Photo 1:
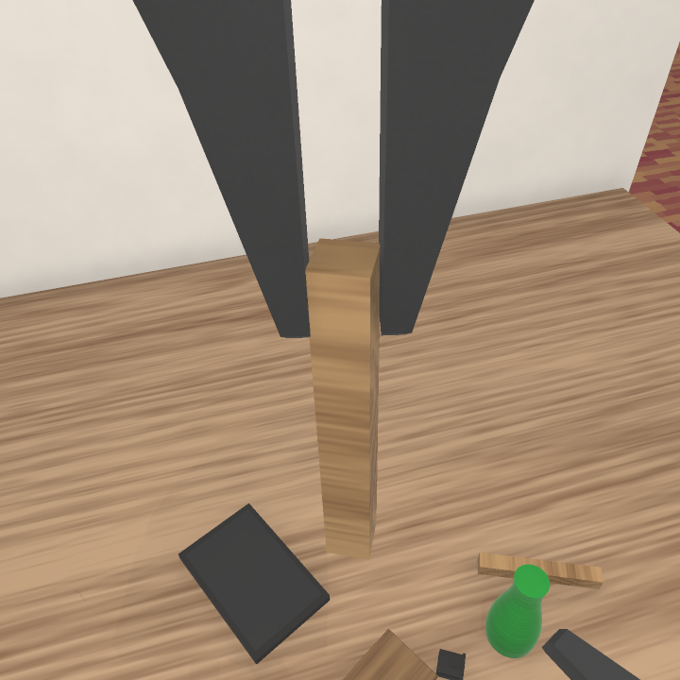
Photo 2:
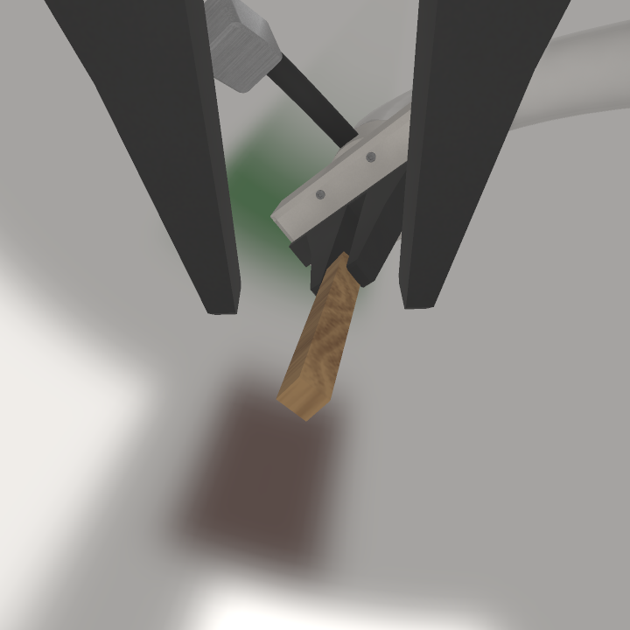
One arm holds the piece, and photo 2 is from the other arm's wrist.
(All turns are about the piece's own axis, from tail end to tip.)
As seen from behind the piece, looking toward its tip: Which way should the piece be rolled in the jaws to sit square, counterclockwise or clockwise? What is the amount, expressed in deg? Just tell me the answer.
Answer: 13 degrees counterclockwise
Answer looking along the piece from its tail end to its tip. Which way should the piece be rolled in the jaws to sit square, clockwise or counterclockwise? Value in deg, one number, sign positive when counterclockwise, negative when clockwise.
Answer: 13
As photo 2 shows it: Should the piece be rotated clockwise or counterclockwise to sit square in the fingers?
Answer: Clockwise
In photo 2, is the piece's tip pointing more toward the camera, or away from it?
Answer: Toward
